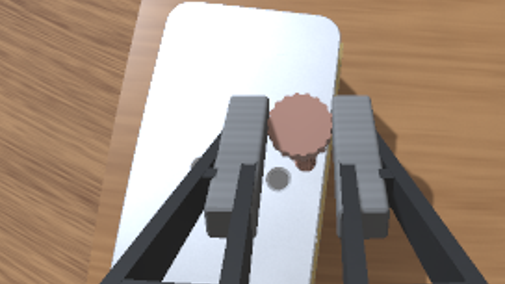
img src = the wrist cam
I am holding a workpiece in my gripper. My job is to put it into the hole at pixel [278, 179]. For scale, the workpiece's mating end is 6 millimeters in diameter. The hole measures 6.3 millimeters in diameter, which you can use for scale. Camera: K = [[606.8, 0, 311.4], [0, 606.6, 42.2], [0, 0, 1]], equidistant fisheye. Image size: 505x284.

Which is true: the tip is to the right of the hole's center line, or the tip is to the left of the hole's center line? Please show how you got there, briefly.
Tip at (305, 161), hole at (278, 179)
Gap along the axis ≈ 26.2 mm
Pushed straight in, it lands at (306, 183)
Its miss has a component of 27.8 px to the right
Scale that way ≈ 3.24 px/mm
Offset = 27.8 / 3.24 = 8.6 mm
Answer: right

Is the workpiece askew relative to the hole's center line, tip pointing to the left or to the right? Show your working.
Tip at (305, 161)
30 mm back along its center line: (300, 129)
If it were straight, that would be at (304, 127)
The difference has a component of 3.6 px to the left
At about 4.53 px/mm, that's 3.6 / 4.53 = 0.8 mm
Its top leans asin(0.8 / 30) = 2° that way, so its tip points to the right
Answer: right

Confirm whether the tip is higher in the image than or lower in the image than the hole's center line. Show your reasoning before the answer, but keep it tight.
Tip at (305, 161), hole at (278, 179)
Gap along the axis ≈ 26.2 mm
Pushed straight in, it lands at (306, 183)
Its miss has a component of 3.6 px toward the bottom of the picture
Scale that way ≈ 3.13 px/mm
Offset = 3.6 / 3.13 = 1.2 mm
Answer: lower

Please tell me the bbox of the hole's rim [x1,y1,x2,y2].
[268, 169, 288, 189]

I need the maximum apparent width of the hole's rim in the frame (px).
20

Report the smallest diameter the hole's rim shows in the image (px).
20

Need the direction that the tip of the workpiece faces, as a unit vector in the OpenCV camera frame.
[0.03, 0.42, 0.91]

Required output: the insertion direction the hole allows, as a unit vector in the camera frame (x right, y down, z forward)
[0.00, 0.44, 0.90]

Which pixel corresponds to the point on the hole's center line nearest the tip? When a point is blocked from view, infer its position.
(273, 157)

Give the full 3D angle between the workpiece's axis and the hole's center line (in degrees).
2
